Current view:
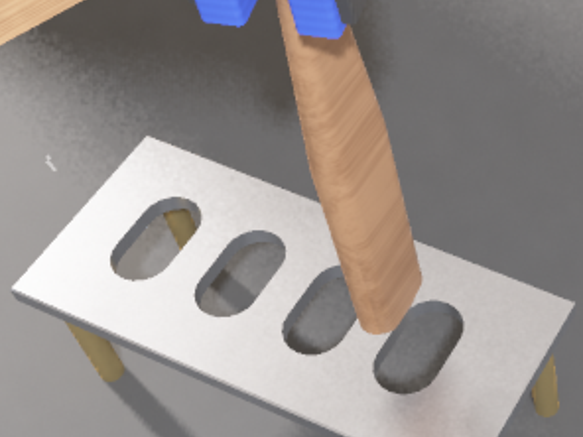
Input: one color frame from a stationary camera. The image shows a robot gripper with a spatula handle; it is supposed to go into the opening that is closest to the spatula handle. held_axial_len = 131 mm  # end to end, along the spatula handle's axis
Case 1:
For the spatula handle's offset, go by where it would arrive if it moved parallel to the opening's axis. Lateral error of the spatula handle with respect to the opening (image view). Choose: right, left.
Left
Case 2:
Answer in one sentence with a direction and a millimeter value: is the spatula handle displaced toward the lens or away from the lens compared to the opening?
It is displaced 1.0 mm away from the lens.
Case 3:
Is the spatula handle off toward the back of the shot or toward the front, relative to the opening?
Toward the back
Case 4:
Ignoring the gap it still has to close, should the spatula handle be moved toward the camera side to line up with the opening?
Yes
